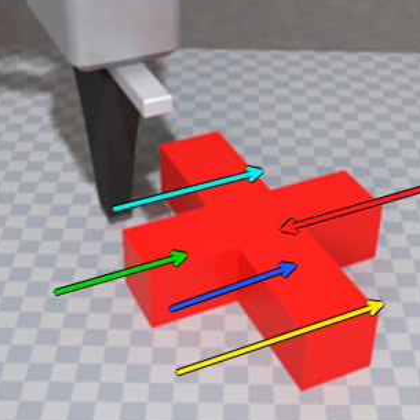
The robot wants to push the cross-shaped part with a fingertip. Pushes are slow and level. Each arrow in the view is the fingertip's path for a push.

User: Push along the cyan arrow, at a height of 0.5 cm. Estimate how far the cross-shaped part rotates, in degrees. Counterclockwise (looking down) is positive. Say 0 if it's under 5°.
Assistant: -38
